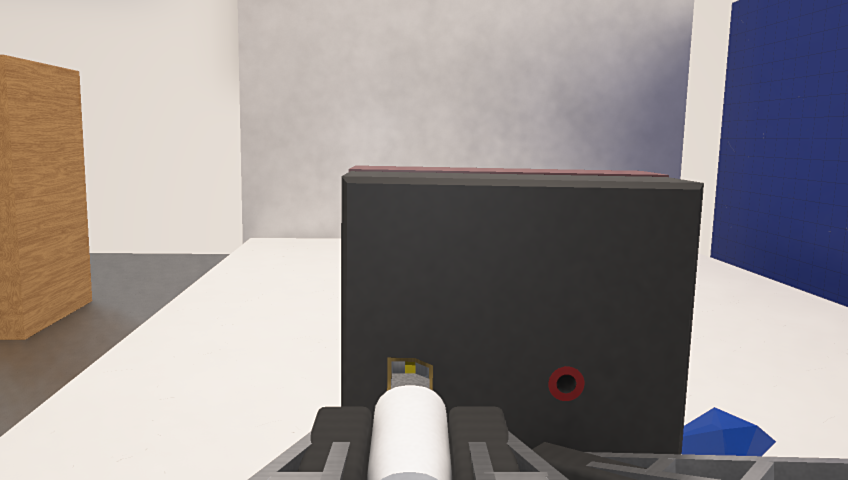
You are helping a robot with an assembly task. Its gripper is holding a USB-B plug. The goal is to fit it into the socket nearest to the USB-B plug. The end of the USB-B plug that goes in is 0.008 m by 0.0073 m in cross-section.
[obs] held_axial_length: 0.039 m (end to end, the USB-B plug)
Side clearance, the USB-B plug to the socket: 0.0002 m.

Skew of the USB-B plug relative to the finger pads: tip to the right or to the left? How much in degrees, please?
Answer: 0.3° left
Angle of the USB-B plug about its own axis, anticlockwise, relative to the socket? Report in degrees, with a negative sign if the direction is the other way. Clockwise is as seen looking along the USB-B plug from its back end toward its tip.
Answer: 1.1
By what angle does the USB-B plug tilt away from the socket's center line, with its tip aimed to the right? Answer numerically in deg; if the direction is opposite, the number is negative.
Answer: 0.0
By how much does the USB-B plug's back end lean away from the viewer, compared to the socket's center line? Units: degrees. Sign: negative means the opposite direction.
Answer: 5.0
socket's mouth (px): (410, 381)
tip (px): (410, 391)
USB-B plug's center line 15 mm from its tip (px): (410, 429)
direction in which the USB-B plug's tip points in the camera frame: [-0.01, -0.24, 0.97]
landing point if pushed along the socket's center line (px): (410, 381)
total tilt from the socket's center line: 5.0°
